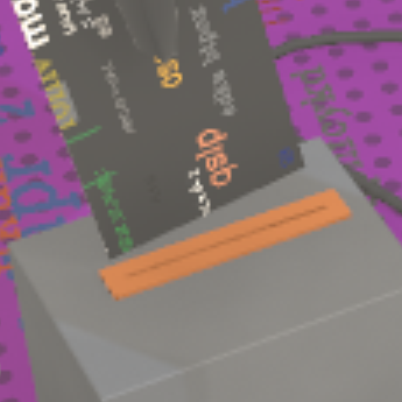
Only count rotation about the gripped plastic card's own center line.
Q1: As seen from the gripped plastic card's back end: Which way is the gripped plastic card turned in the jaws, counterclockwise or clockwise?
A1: Clockwise

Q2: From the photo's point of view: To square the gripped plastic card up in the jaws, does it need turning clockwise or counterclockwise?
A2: Counterclockwise

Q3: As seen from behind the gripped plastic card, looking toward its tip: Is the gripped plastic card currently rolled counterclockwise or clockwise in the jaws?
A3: Clockwise

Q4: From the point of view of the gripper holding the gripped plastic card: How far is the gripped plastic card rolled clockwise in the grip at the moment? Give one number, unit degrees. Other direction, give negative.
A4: 26.5
